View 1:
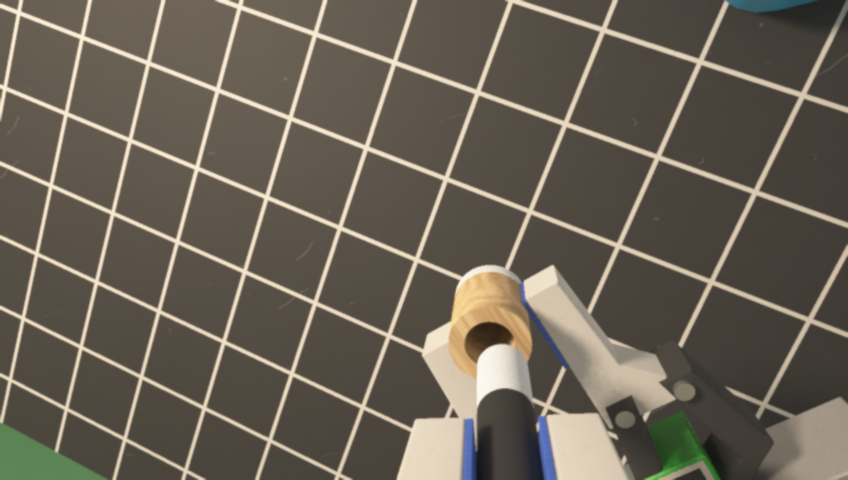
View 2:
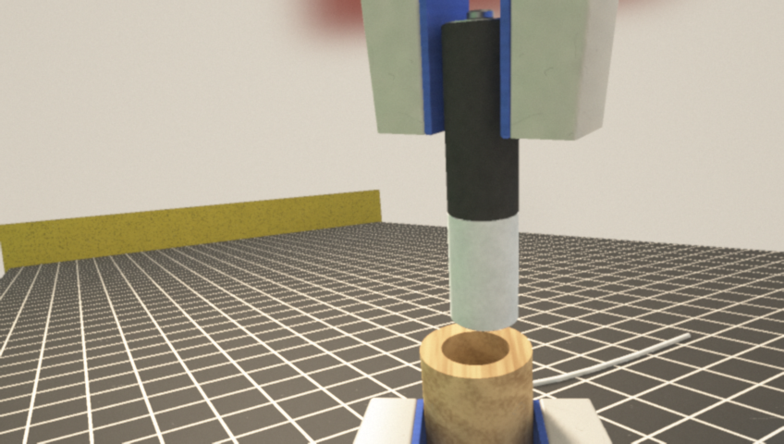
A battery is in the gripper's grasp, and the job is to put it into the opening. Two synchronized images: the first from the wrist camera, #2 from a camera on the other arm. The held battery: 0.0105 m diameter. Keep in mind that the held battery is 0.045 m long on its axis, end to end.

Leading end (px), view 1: (502, 366)
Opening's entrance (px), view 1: (489, 344)
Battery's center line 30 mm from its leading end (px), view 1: (508, 457)
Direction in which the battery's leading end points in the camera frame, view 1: [0.09, -0.30, 0.95]
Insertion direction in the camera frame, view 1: [0.11, -0.30, 0.95]
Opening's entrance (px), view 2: (475, 347)
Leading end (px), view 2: (484, 317)
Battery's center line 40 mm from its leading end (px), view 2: (480, 51)
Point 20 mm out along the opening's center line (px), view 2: (470, 232)
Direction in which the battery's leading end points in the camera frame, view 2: [0.06, 0.95, 0.29]
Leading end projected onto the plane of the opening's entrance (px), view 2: (485, 355)
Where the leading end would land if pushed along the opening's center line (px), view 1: (502, 350)
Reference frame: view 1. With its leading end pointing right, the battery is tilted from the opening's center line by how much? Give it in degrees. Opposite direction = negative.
-1
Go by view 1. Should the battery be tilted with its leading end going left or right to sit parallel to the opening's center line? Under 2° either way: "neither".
neither
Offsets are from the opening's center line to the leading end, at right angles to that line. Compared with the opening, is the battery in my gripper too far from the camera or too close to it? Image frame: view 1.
It's too far from the camera.
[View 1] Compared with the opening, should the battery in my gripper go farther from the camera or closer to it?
It should go closer to the camera.
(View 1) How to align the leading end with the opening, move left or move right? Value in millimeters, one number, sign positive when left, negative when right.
+3
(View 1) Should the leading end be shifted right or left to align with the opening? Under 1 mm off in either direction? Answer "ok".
Left
